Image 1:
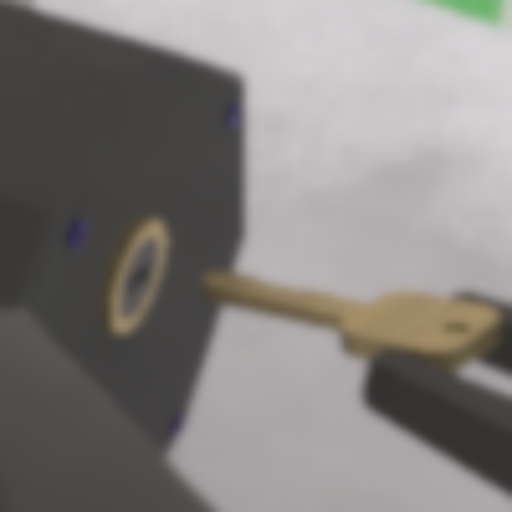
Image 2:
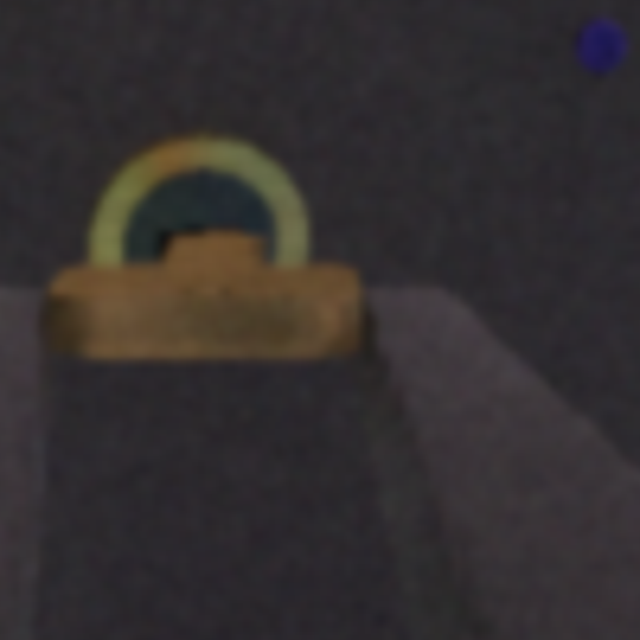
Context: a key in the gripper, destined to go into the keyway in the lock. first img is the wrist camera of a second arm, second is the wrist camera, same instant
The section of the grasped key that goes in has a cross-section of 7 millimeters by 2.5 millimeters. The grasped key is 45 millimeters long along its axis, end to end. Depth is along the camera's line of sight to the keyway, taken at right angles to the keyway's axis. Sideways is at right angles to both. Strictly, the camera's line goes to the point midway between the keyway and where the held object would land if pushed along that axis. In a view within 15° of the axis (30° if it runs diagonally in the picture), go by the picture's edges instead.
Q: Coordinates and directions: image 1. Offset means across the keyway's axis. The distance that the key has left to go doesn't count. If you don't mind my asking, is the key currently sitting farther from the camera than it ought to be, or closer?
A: closer

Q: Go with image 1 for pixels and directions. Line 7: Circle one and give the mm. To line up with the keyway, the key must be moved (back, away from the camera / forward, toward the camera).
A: Back, away from the camera, 1.2 mm

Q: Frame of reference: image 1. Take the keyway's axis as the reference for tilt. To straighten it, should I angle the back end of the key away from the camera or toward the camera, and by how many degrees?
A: Away from the camera, 15 degrees

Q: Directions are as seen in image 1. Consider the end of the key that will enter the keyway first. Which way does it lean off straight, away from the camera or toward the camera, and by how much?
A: Away from the camera, 15°

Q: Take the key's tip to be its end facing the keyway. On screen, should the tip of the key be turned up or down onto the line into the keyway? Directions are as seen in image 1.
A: up

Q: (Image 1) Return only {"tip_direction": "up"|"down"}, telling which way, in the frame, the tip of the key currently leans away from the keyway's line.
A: {"tip_direction": "down"}

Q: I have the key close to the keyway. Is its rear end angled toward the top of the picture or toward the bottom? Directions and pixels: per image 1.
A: Top

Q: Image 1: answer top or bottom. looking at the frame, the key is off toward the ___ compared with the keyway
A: top

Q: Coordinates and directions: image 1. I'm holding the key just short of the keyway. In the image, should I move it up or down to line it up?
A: down

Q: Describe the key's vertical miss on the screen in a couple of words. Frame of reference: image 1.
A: Too far up
